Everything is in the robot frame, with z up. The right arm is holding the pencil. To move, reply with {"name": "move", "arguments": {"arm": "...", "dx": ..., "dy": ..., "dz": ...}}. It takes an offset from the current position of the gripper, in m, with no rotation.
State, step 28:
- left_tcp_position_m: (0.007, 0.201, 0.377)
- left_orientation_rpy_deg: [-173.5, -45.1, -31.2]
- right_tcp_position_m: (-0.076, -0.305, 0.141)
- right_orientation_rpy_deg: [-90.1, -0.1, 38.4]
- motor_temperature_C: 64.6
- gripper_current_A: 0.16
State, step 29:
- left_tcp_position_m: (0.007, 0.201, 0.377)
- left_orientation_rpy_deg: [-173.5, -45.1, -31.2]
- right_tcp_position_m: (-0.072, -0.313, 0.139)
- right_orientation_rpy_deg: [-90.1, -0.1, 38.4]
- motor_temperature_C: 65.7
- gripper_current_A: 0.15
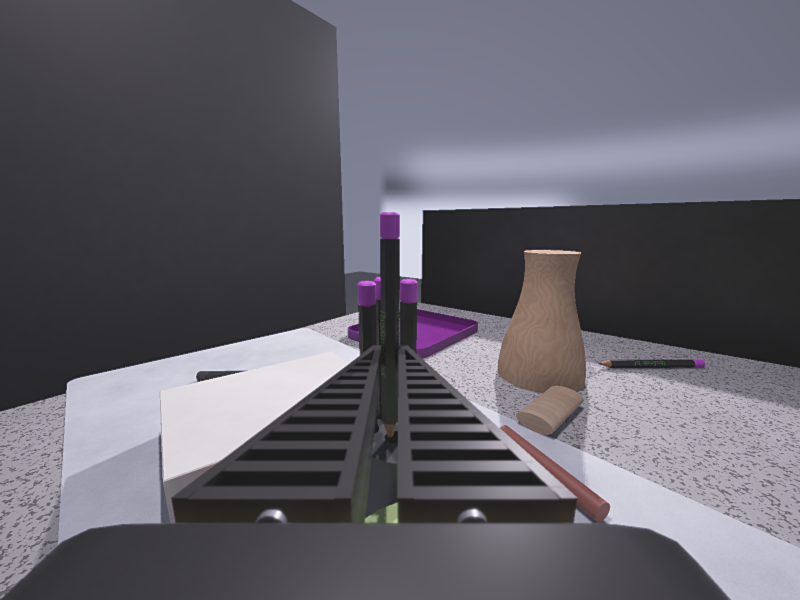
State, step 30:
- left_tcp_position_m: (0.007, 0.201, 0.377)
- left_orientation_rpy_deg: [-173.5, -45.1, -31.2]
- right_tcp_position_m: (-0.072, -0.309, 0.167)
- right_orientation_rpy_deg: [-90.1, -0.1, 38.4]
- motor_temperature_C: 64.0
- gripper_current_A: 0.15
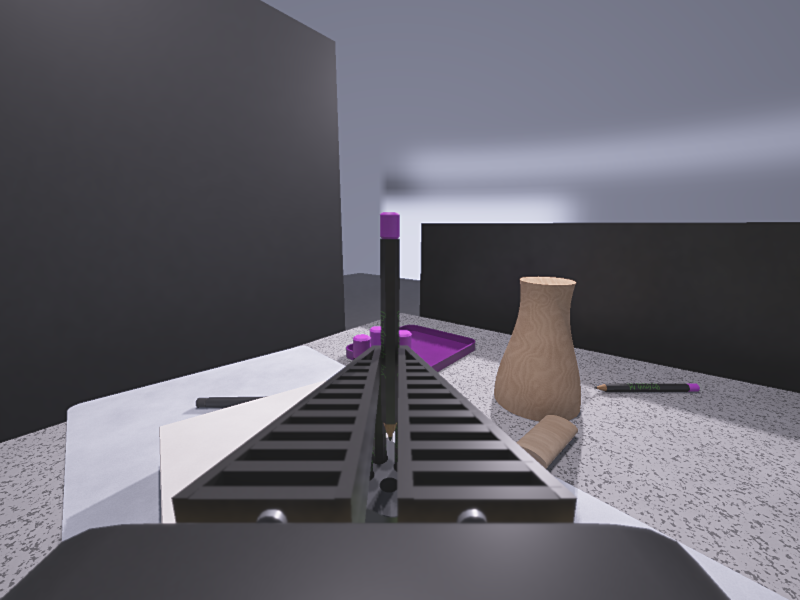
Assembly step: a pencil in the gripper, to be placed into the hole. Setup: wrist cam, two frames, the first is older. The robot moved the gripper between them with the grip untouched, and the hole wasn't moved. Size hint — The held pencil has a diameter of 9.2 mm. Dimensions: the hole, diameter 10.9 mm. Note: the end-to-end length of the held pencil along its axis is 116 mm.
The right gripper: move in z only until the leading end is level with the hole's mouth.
{"name": "move", "arguments": {"arm": "right", "dx": 0.000, "dy": 0.000, "dz": -0.028}}
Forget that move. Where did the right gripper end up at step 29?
(-0.072, -0.313, 0.139)
